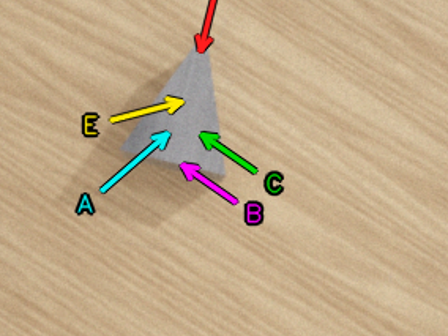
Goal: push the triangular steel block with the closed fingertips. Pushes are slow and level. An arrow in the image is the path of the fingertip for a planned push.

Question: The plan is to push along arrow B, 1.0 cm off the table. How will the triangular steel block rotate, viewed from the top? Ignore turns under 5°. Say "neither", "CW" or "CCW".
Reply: neither
